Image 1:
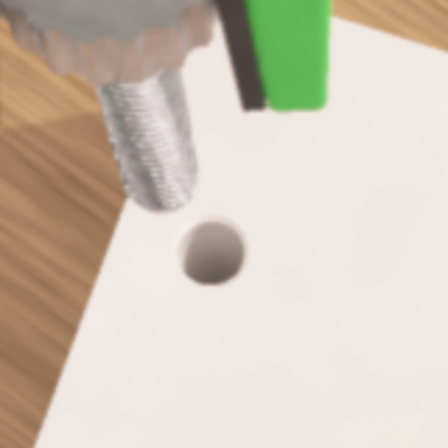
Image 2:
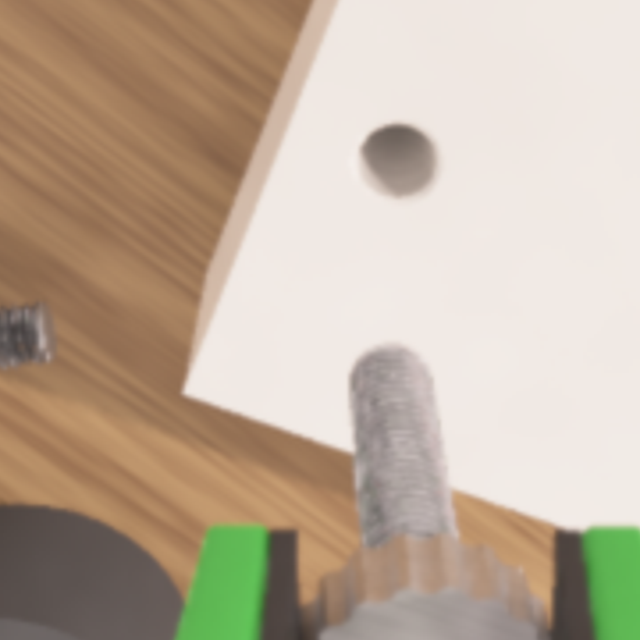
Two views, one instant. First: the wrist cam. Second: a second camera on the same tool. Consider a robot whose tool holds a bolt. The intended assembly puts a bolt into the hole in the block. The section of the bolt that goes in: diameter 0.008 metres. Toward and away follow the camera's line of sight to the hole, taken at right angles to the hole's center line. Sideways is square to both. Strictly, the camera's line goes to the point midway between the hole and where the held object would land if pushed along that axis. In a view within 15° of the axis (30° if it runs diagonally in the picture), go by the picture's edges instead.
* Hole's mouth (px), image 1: (210, 251)
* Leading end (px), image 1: (161, 179)
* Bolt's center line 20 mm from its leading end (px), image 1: (143, 100)
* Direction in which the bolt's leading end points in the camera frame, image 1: [-0.08, 0.17, 0.98]
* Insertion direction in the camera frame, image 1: [-0.02, 0.16, 0.99]
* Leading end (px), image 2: (390, 379)
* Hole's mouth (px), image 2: (396, 163)
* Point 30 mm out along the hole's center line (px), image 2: (395, 274)
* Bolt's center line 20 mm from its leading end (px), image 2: (402, 483)
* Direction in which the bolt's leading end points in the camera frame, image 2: [-0.06, -0.44, 0.89]
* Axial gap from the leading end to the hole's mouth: 40.9 mm
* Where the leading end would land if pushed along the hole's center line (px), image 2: (392, 213)
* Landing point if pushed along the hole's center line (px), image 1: (208, 295)

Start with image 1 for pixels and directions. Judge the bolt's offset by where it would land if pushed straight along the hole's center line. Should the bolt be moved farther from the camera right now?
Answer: Yes

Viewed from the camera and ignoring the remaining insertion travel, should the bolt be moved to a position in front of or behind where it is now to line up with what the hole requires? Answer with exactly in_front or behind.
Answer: behind

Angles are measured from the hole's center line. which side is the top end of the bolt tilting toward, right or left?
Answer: right

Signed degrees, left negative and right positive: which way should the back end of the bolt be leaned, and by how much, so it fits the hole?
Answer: -3.2°

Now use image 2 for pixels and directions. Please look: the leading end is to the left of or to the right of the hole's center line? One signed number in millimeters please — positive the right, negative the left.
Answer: -0.4

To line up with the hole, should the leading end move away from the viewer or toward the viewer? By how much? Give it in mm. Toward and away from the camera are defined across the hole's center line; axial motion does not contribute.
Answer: Toward, 5.8 mm

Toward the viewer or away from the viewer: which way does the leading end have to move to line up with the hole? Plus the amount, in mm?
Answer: Toward, 5.8 mm
